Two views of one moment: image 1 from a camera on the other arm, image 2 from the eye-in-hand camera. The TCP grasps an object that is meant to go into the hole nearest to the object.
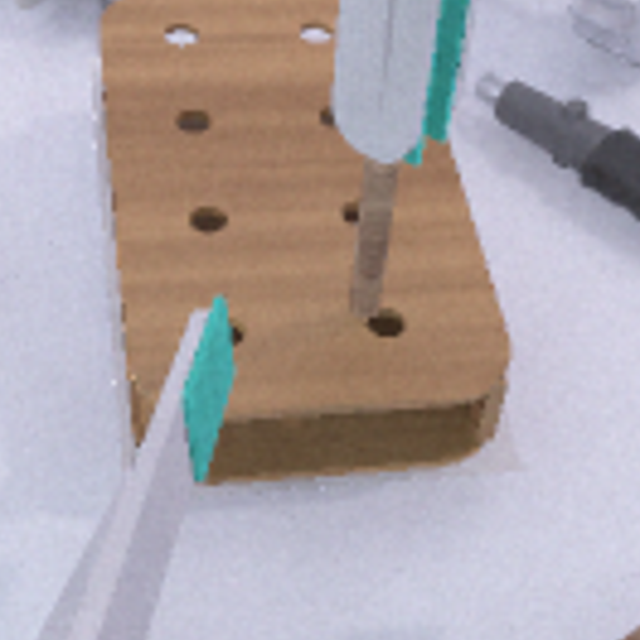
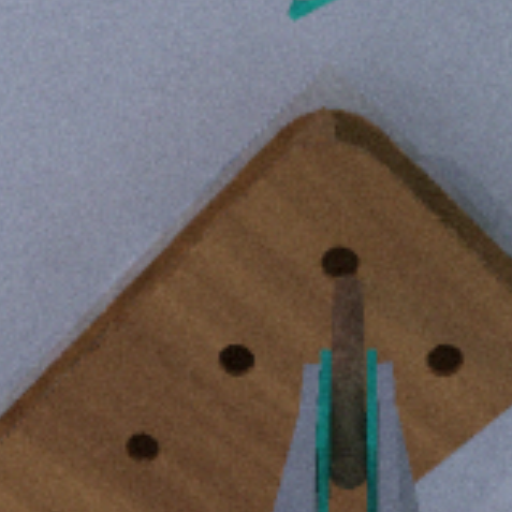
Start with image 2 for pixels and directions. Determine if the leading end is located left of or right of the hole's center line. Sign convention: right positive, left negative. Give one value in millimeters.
1
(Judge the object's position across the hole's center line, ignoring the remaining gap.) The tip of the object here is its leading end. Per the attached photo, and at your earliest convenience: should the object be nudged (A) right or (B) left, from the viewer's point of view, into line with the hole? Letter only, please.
B
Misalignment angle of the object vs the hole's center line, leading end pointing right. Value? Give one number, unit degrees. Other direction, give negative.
-1
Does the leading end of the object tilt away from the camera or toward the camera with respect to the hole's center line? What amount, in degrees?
0°
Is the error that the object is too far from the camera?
Yes
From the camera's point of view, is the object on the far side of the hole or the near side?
The far side
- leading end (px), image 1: [363, 309]
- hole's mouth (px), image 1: [386, 322]
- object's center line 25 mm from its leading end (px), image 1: [378, 188]
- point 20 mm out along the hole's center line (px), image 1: [400, 227]
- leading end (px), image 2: [347, 288]
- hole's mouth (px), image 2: [340, 264]
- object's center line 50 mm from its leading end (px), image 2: [348, 448]
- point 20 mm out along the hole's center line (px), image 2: [337, 319]
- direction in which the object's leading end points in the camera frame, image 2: [0.05, -0.56, 0.83]
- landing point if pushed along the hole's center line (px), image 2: [347, 284]
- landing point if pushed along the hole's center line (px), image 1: [362, 316]
